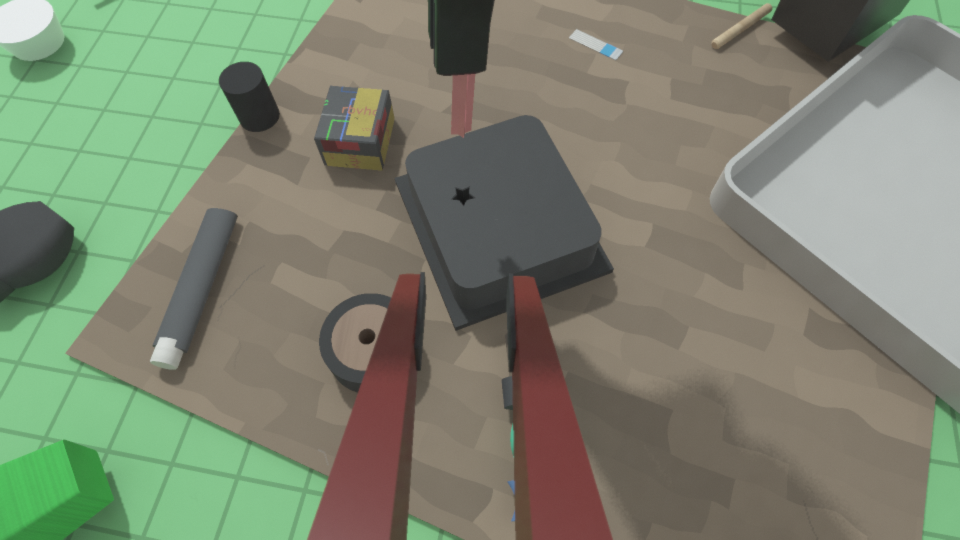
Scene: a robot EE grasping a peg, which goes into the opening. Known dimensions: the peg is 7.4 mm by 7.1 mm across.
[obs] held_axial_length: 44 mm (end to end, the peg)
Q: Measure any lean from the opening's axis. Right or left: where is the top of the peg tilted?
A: right

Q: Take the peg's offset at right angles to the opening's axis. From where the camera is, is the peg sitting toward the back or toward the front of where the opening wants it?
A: front

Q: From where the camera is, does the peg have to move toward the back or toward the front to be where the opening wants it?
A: back

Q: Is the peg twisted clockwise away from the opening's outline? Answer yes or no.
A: No

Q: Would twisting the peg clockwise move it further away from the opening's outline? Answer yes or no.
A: No

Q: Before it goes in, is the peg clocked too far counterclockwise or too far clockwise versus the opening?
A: counterclockwise

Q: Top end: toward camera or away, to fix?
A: toward

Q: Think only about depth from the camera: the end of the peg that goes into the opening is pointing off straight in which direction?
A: Toward the camera

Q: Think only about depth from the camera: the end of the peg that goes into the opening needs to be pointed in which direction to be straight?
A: Away from the camera
